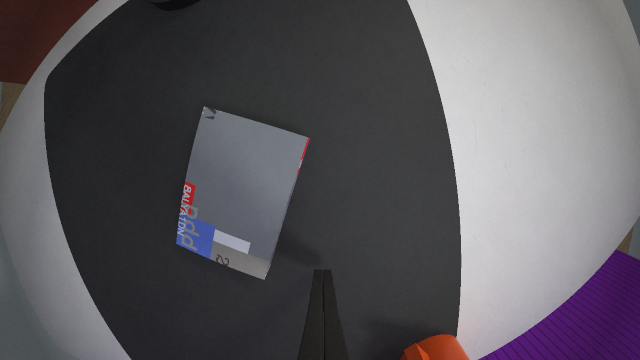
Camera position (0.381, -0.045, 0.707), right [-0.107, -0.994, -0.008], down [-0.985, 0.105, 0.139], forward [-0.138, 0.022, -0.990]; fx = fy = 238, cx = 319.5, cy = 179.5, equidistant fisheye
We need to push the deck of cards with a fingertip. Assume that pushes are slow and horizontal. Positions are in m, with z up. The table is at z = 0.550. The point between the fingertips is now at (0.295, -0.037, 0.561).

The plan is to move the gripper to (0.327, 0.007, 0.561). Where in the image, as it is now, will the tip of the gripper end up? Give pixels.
(252, 236)

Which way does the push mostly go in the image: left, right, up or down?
left

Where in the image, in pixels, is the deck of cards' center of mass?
(236, 194)

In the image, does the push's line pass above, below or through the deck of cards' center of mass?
Below it

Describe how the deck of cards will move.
It slides, and turns clockwise by about 15° (seen from above).
